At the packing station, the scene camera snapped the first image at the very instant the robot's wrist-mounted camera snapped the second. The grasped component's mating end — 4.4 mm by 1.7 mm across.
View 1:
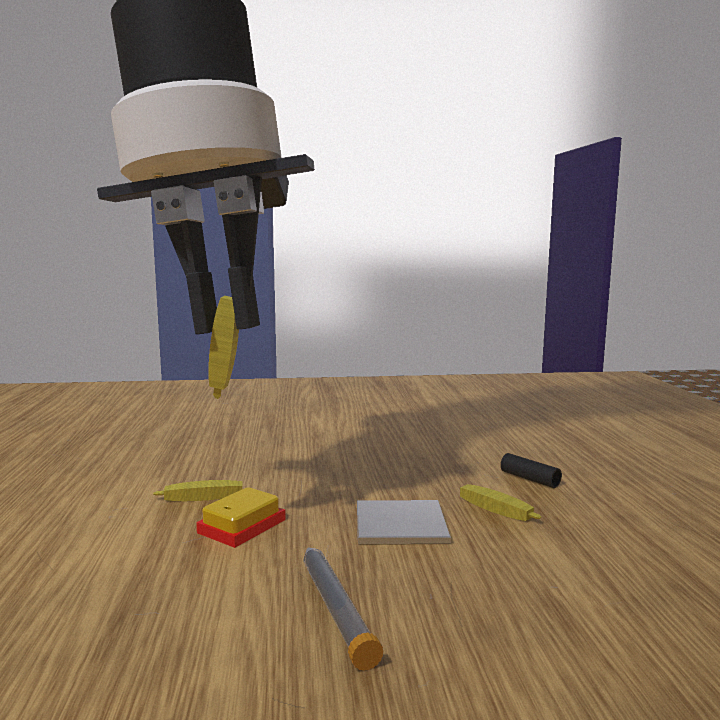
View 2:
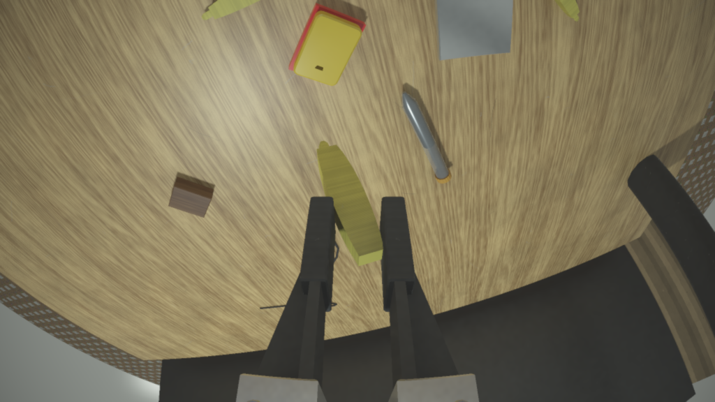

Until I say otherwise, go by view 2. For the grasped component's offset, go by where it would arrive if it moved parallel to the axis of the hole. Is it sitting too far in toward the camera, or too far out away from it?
Too far out away from it
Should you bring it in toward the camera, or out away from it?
In toward the camera
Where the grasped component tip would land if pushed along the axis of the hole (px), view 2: (316, 75)
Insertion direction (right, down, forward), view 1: [0.00, 0.98, 0.20]
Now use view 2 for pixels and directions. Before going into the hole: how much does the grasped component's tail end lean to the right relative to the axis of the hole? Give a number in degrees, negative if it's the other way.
+11
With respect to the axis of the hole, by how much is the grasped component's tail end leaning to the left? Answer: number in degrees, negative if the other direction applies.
-11
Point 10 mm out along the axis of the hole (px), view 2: (320, 75)
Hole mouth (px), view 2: (319, 67)
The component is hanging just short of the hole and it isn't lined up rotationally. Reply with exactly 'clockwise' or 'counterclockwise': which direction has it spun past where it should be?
counterclockwise
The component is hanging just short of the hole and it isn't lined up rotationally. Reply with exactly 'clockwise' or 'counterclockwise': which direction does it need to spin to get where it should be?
clockwise
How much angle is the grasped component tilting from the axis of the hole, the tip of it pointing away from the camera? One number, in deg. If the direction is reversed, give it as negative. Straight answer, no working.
-5
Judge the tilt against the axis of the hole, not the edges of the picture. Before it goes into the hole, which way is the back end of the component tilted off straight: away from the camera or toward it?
The back end is tilted 5° away from the camera.
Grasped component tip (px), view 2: (322, 141)
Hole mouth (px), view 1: (227, 508)
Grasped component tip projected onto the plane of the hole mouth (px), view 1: (221, 511)
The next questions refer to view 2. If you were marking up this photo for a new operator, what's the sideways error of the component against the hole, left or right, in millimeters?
Left, 2.1 mm
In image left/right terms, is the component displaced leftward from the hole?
Yes
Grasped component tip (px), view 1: (216, 398)
